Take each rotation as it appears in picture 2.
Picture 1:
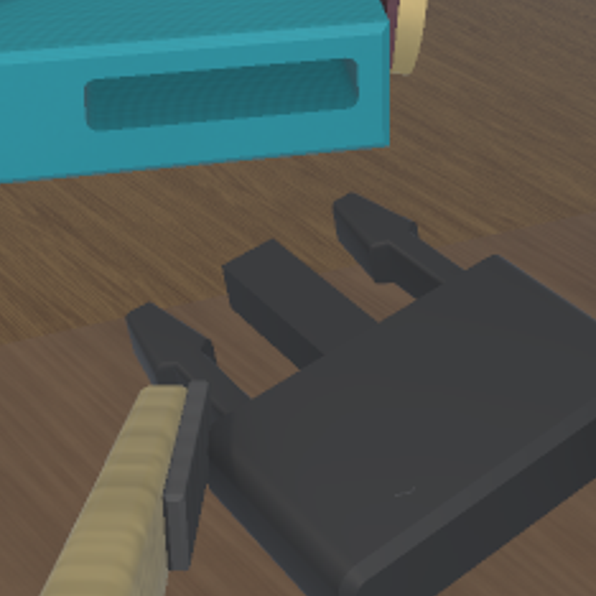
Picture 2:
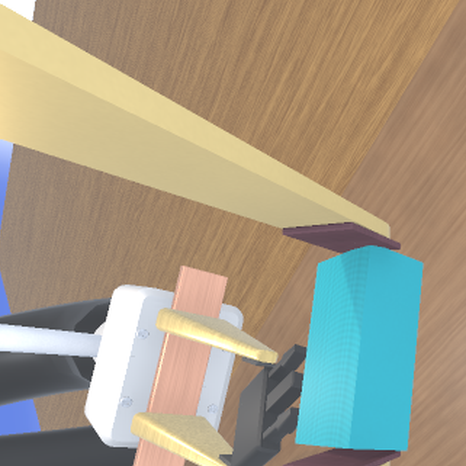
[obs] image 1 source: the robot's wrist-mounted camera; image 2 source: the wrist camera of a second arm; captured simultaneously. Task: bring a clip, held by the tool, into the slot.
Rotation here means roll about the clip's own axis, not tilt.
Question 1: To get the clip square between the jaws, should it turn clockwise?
no
